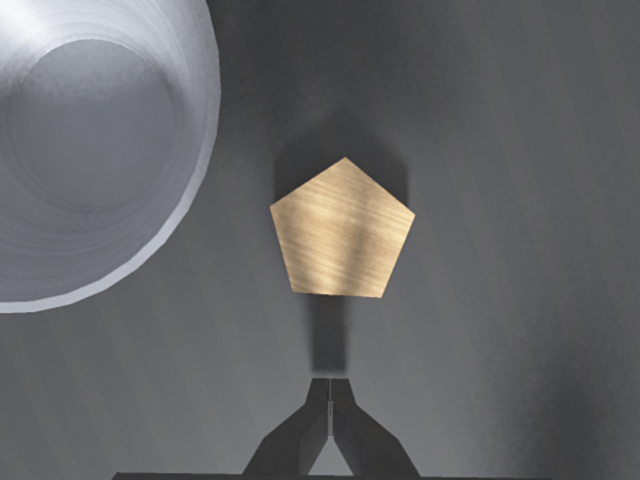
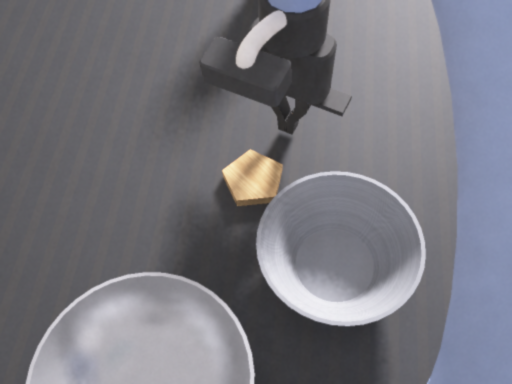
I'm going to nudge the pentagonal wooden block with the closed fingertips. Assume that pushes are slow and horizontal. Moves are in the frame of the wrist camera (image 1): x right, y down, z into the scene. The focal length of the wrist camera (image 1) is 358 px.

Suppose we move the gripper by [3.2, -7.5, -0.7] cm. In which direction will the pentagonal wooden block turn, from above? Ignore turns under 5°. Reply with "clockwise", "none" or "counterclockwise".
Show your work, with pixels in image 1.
The push goes from [330, 394] to [402, 230].
In image 1, it goes mostly up.
The center of mass is at [340, 233].
The push's line passes right of the center of mass.
Pushing up, right of the center of mass, turns it counterclockwise.
Answer: counterclockwise

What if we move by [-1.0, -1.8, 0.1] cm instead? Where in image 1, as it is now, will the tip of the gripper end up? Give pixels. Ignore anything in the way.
[309, 353]

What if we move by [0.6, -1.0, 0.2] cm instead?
[343, 370]

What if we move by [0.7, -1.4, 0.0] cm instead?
[346, 363]

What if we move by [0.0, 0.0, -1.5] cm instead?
[331, 409]

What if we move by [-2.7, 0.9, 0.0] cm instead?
[272, 413]
